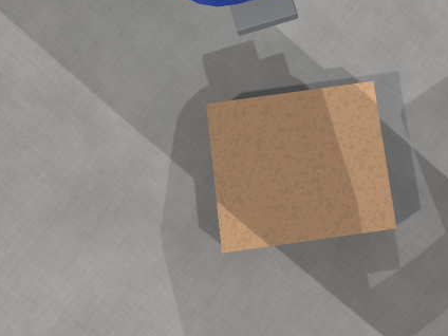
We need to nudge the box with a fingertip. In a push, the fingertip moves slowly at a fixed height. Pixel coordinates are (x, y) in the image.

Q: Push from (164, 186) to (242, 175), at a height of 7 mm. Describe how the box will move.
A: It slides along with almost no turn.
